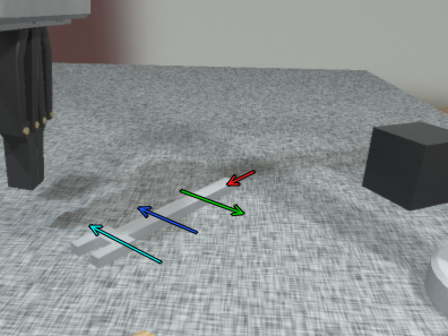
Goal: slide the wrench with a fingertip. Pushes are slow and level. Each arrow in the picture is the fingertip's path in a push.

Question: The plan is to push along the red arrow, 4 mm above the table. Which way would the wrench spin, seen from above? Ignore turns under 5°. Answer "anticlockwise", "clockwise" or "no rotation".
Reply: no rotation
